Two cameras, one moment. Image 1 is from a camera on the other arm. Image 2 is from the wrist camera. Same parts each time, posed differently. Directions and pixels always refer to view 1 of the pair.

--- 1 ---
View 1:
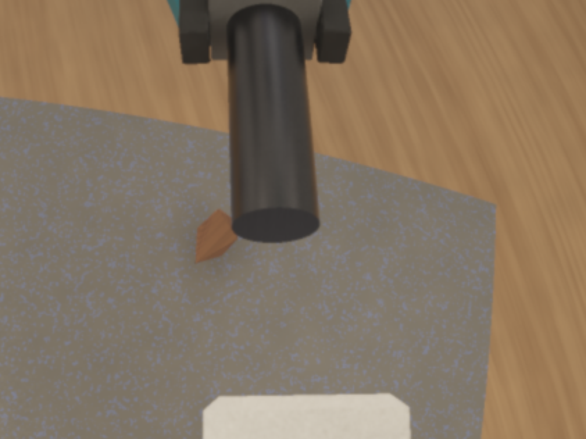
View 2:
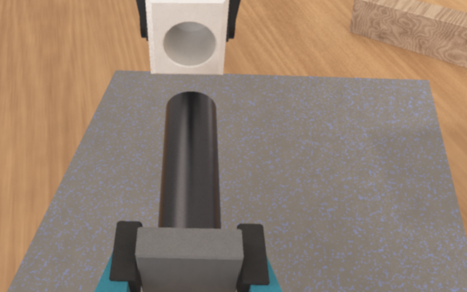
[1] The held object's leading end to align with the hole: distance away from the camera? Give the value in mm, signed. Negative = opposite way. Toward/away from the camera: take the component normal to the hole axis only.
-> -1
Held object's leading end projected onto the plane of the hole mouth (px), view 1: (281, 408)

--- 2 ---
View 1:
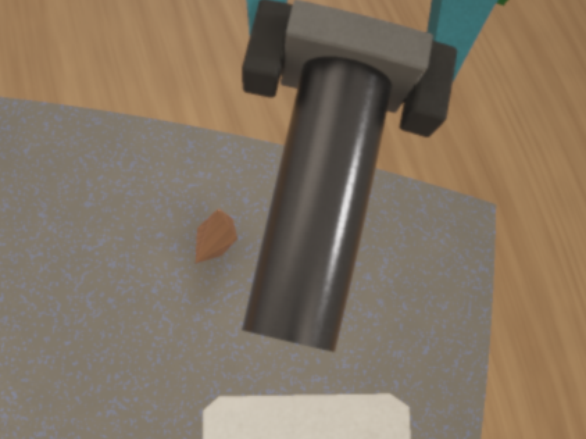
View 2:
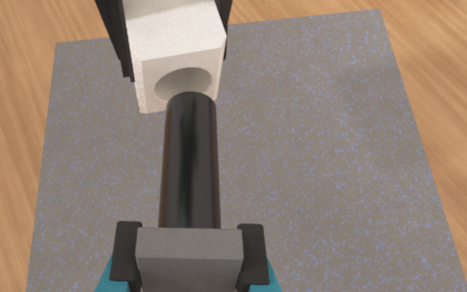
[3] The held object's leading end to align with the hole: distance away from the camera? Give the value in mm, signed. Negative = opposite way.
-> 3
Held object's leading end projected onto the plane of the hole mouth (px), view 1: (290, 405)

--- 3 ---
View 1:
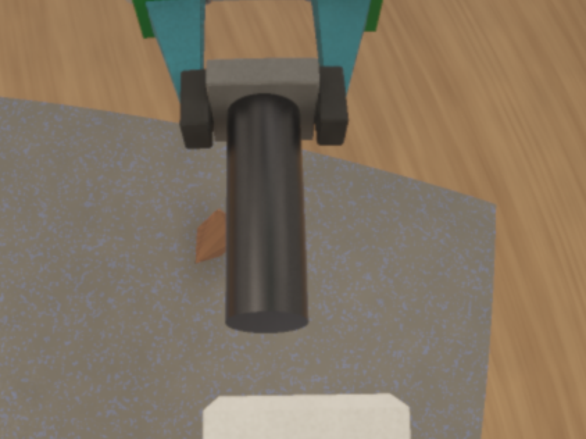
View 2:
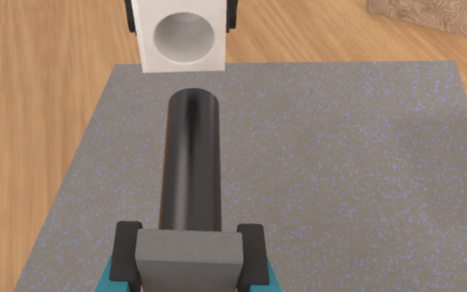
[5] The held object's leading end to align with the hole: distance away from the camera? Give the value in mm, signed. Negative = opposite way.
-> -14
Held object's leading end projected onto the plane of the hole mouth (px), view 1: (268, 413)

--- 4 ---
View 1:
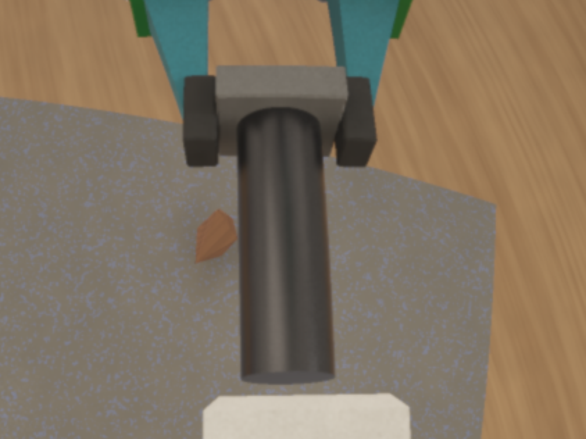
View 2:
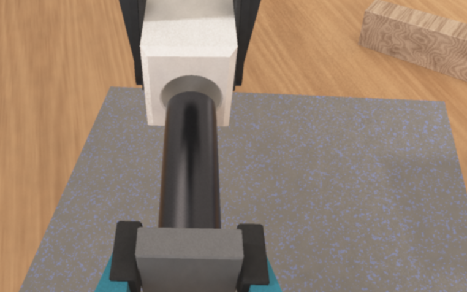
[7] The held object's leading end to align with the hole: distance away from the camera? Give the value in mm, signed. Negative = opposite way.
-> 0
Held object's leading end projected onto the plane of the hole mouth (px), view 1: (288, 407)

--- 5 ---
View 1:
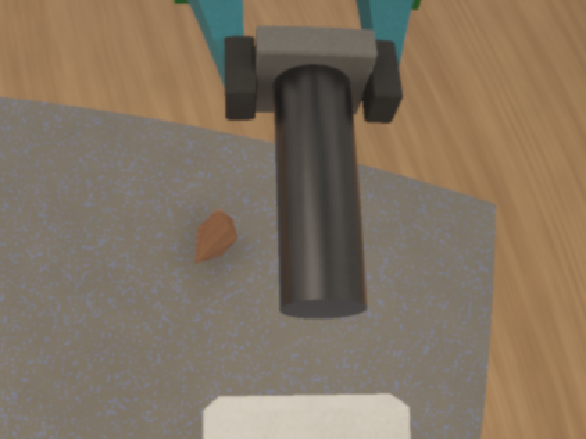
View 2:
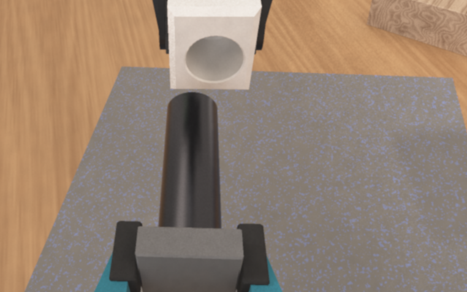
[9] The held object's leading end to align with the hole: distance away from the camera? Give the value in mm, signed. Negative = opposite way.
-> -7
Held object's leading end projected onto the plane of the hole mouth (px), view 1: (327, 409)

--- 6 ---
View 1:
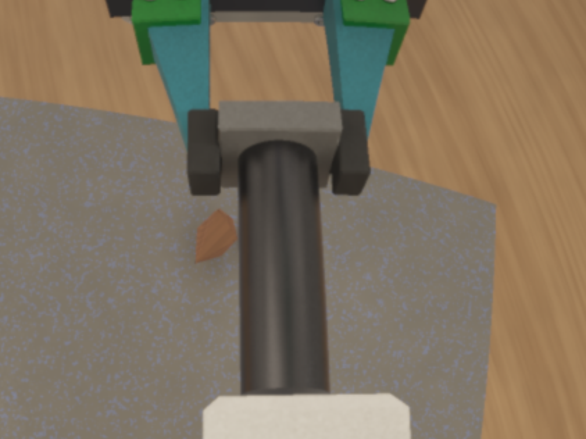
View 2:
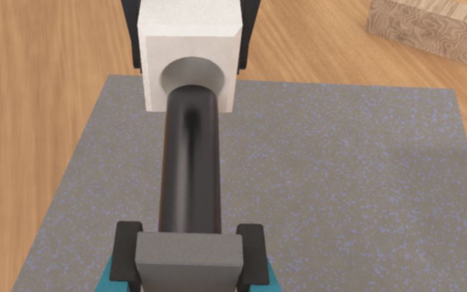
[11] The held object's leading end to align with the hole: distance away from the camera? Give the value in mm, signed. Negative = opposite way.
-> -7
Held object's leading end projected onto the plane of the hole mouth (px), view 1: (285, 410)
